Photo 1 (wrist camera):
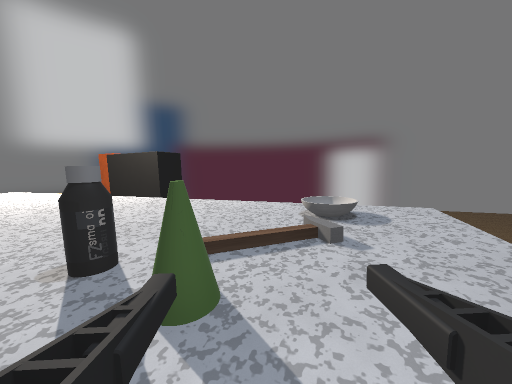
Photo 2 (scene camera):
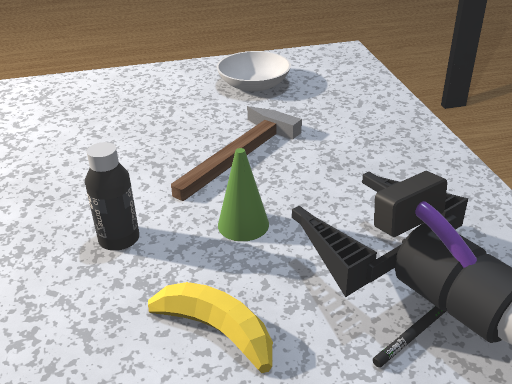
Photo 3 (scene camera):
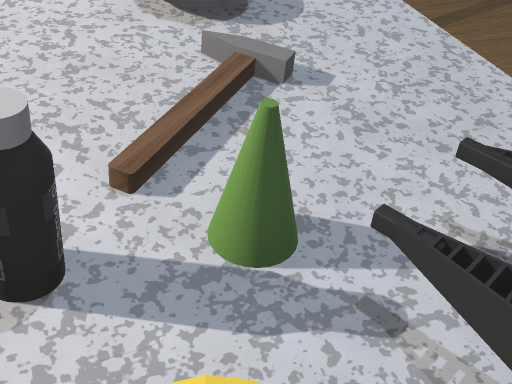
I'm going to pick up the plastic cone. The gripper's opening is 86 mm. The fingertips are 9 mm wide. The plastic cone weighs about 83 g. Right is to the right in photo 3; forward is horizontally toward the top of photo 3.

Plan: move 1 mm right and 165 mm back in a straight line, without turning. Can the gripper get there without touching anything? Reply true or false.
true
